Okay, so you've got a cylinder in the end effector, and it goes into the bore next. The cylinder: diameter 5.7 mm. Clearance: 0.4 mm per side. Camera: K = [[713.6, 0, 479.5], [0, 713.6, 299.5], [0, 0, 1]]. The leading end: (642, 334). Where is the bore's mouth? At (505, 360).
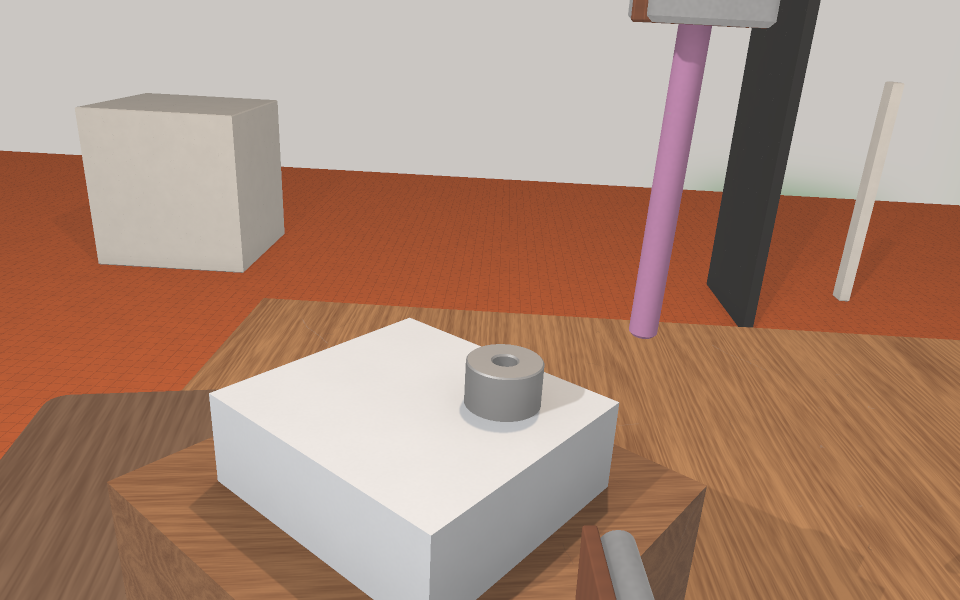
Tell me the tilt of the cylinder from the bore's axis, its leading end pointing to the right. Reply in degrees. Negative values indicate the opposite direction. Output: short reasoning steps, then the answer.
Leading end at (642, 334)
50 mm back along its center line: (685, 81)
If it were straight, that would be at (679, 80)
The difference has a component of 6.3 px to the right
At about 5.72 px/mm, that's 6.3 / 5.72 = 1.1 mm
Its rear end leans asin(1.1 / 50) = 1° that way, so its leading end points to the left
So: -1
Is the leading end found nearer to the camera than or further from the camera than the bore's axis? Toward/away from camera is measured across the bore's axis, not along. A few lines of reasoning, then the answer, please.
Leading end at (642, 334), bore at (505, 360)
Gap along the axis ≈ 22.7 mm
Pushed straight in, it lands at (628, 430)
Its miss has a component of 54.6 px nearer to the camera
Scale that way ≈ 2.01 px/mm
Offset = 54.6 / 2.01 = 27.2 mm
So: Nearer
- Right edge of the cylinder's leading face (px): (652, 335)
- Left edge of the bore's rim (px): (492, 358)
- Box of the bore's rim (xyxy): [492, 354, 517, 365]
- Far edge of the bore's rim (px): (506, 354)
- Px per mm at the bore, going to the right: 3.9
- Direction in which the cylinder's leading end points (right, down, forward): [-0.07, 0.93, 0.37]
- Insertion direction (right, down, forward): [-0.05, 0.93, 0.37]
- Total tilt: 1 deg
